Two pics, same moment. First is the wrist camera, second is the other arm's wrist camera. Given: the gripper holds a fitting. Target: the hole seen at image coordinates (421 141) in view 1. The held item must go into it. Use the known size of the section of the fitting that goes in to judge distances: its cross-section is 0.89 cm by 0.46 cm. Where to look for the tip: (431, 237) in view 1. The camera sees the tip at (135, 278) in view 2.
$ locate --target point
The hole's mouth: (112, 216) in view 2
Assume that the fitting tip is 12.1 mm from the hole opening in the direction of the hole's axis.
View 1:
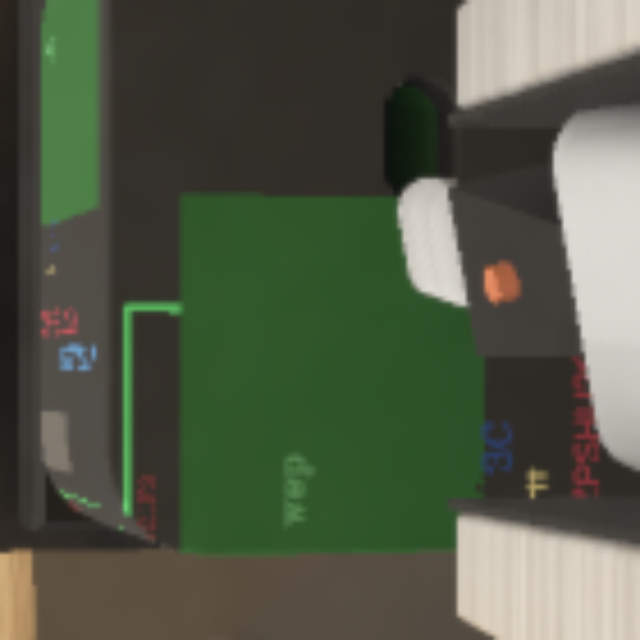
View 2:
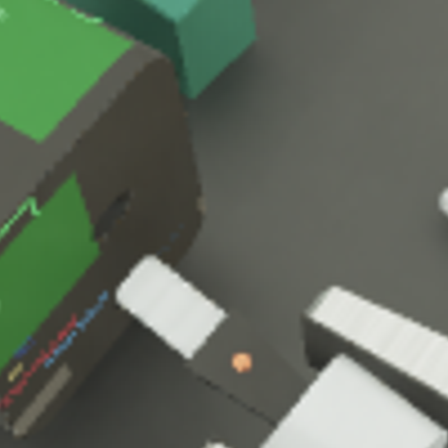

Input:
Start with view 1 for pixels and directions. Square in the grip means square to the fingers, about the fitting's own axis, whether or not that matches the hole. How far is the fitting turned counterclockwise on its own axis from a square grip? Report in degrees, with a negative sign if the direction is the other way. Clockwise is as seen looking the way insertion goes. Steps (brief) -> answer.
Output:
Across its tip, its midline runs from (421, 182) to (441, 291)
Square in the fingers, that would run from (433, 180) to (428, 292)
So it's rolled about 13° counterclockwise
Final answer: 13
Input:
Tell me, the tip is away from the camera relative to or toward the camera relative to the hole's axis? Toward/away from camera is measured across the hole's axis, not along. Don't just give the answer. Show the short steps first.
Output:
View 1: tip at (431, 237), hole at (421, 141)
View 2: tip at (135, 278), hole at (112, 216)
Let g be the gap along the axis, d the offset away from view 1's camera, and s the offset downward in view 1
s ≈ 7.3 mm
In view 1 it looks -1.3 mm out along the axis: 0.35 g + 0.94 d - 0.06 s = -1.3
In view 2 it looks 8.2 mm out along the axis: 0.9 g + 0.43 d - 0.05 s = 8.2
Solving: g = 12.1 mm, d = -5.4 mm
Final answer: Toward
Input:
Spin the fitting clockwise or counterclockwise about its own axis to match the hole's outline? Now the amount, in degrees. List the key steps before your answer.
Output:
Across its tip, its midline runs from (421, 182) to (441, 291)
Matched to the hole, that would run from (433, 180) to (428, 292)
So it's rolled about 13° counterclockwise
Final answer: Clockwise, 13°
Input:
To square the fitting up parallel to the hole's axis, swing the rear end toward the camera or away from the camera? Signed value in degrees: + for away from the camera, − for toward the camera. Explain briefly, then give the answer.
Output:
Tip at (431, 237)
30 mm back along its center line: (595, 275)
If it were straight, that would be at (598, 207)
The difference has a component of 16.3 px toward the camera
At about 15.4 px/mm, that's 16.3 / 15.4 = 1.1 mm
Its rear end leans asin(1.1 / 30) = 2° that way, so its tip points away from the camera
Final answer: 2
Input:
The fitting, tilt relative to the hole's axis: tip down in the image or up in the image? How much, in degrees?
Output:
Up, 8°
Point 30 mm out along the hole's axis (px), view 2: (259, 301)
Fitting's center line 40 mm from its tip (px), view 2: (321, 428)
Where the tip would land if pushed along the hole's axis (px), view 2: (76, 243)
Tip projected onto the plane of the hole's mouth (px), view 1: (380, 245)
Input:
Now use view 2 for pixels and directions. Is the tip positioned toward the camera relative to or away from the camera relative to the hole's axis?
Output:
Toward
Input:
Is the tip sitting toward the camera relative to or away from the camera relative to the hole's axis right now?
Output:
Toward
